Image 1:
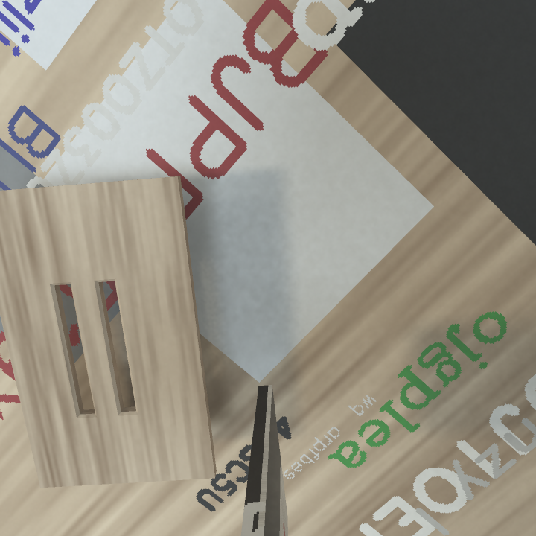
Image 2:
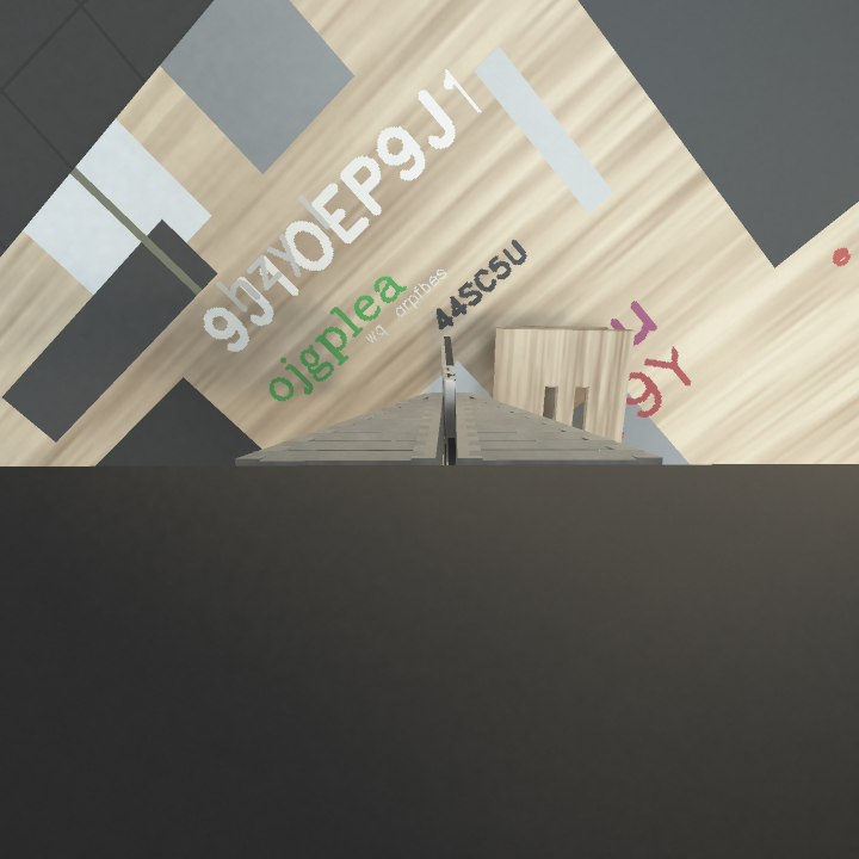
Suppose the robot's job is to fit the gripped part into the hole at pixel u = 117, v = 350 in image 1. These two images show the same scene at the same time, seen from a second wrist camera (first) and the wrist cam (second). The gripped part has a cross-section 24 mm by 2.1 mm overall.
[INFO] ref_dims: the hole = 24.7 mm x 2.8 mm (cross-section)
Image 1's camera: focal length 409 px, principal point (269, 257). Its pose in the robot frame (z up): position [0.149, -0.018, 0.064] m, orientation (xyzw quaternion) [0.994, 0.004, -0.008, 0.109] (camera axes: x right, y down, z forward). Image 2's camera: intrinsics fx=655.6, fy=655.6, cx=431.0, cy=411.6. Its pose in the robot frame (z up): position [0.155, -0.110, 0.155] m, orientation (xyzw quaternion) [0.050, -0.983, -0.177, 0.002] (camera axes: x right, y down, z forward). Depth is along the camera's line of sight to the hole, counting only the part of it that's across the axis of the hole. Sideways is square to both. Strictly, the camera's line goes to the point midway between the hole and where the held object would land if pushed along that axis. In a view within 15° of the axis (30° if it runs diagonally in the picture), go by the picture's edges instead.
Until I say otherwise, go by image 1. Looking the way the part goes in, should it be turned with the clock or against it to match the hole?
With it

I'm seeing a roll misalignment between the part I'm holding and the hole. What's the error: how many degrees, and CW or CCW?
2° CCW

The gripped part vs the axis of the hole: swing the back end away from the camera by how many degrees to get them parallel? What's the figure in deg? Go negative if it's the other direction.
0

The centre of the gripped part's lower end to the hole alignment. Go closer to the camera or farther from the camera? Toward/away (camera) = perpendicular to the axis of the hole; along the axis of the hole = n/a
closer

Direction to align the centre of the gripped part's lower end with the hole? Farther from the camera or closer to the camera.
closer

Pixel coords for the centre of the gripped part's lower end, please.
(273, 453)

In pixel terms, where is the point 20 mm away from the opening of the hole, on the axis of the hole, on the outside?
(57, 418)

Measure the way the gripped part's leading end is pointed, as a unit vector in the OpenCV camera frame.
[0.04, -0.21, 0.98]

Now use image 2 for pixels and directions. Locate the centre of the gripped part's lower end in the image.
(446, 385)

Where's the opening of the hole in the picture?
(547, 433)

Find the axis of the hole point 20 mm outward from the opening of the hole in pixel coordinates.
(560, 466)

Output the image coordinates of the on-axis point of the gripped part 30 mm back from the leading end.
(450, 435)

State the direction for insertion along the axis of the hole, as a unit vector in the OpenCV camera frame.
[0.01, -0.35, 0.94]

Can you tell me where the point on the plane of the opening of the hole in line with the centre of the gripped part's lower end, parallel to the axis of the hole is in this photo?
(446, 374)

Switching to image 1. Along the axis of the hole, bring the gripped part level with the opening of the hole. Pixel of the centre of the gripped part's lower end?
(274, 418)
